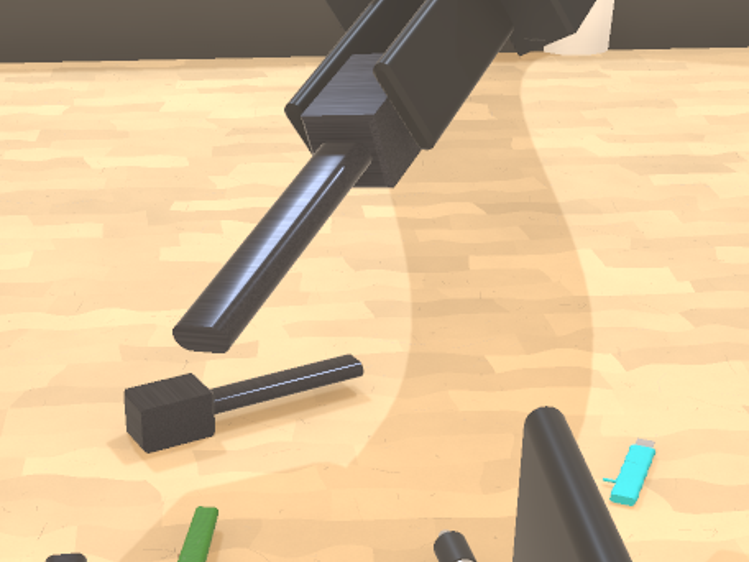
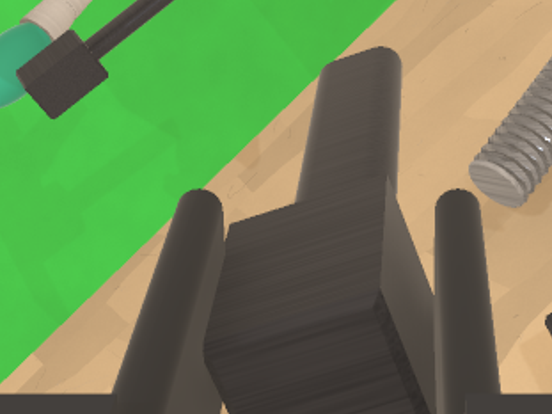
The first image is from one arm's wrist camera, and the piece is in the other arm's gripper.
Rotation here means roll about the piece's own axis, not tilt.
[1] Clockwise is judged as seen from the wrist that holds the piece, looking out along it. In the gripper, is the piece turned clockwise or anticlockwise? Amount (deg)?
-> 19 degrees anticlockwise
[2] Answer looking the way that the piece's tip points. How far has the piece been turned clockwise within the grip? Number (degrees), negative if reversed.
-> -19
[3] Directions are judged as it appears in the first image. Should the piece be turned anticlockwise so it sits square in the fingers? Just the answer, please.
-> Yes
